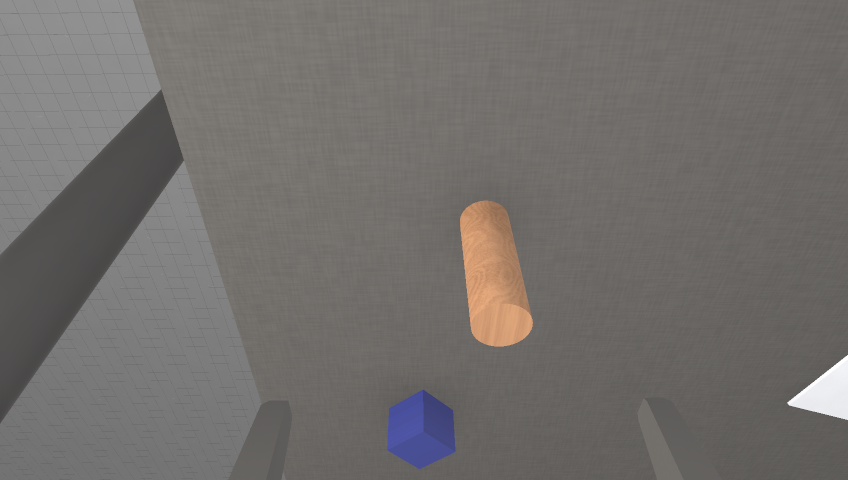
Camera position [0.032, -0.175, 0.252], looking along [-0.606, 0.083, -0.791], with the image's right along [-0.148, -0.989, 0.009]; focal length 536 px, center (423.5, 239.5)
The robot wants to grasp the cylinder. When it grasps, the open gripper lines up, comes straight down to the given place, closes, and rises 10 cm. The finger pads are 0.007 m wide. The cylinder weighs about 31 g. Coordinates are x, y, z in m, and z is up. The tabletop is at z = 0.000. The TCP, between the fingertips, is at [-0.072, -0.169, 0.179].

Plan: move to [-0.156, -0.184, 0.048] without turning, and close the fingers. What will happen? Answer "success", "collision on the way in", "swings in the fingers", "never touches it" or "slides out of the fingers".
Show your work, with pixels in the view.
Open fingertips: [415, 281] and [569, 280]
Their height above the table: 0.048 m
Way in: clear.
The fingers overlap it by 0.034 m from their tips.
Width at the pads: 0.027 m
Once gripped, the pads press on it head-on.
Weight: about 31 g
Center of mass: [491, 267], 0.003 m horizontally from the middle of where it's gripped
The pads can hold that.
Answer: success

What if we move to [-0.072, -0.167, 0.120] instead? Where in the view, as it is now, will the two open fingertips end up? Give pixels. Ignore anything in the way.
[319, 244] and [571, 243]

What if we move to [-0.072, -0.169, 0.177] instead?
[289, 397] and [633, 395]
